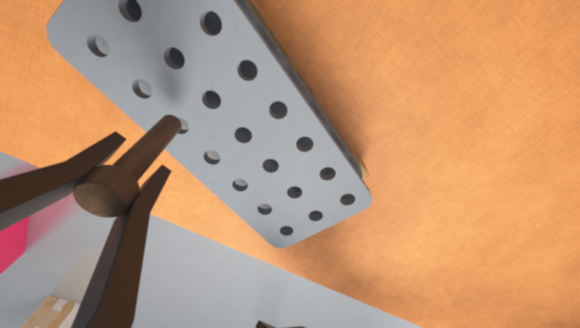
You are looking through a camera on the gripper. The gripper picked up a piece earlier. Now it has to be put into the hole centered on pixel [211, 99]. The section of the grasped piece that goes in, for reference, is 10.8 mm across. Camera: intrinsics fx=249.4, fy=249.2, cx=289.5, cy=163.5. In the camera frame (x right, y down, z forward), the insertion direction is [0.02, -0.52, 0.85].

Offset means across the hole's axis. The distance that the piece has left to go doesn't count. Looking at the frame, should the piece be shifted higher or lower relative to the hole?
Higher
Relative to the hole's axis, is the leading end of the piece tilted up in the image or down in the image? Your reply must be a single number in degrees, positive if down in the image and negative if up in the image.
-2
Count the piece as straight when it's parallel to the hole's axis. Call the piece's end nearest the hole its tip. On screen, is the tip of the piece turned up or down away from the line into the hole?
up
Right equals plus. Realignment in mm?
18.9 mm
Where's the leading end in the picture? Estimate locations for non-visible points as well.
(172, 122)
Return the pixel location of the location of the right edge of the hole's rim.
(221, 100)
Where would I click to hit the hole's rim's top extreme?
(209, 90)
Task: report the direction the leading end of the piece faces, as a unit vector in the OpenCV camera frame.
[0.00, -0.56, 0.83]
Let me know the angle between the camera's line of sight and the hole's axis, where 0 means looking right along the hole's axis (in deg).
24
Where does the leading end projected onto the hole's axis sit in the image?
(204, 107)
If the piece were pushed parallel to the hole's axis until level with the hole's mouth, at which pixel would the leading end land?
(182, 113)
